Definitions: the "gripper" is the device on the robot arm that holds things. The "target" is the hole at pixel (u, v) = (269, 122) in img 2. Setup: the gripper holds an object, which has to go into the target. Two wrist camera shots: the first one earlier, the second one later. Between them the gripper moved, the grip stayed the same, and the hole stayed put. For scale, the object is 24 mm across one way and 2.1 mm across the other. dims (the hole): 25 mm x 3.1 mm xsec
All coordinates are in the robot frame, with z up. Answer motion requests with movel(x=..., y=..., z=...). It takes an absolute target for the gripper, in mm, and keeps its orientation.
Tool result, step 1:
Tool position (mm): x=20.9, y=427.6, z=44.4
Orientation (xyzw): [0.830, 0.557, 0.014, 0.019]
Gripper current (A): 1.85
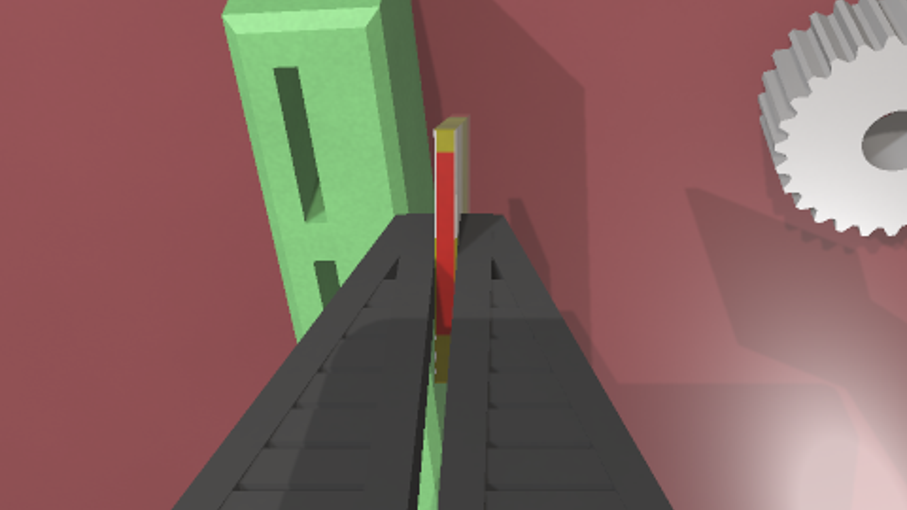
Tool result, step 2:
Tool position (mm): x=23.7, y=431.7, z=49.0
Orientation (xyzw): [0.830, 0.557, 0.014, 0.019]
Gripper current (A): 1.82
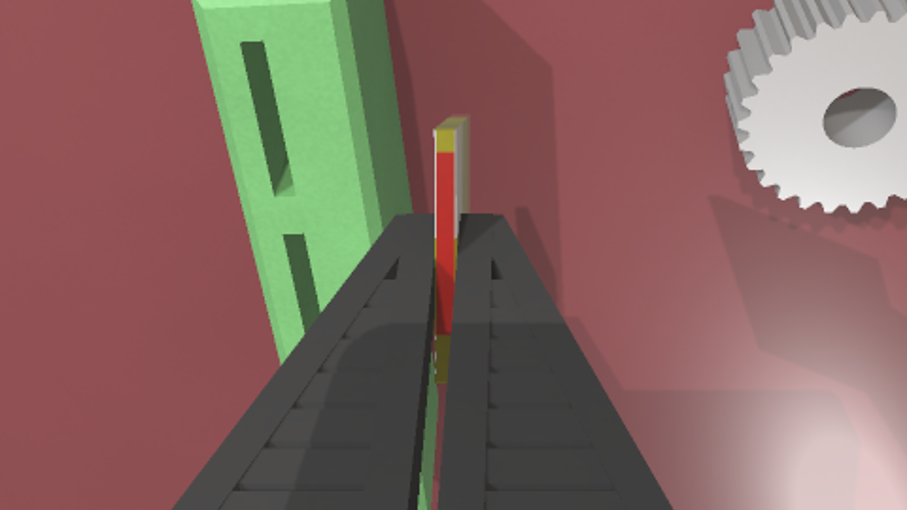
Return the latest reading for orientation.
[0.830, 0.557, 0.014, 0.019]
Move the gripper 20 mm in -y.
movel(x=23.7, y=411.7, z=49.0)
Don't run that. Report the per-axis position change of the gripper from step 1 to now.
x=2.8, y=4.1, z=4.6
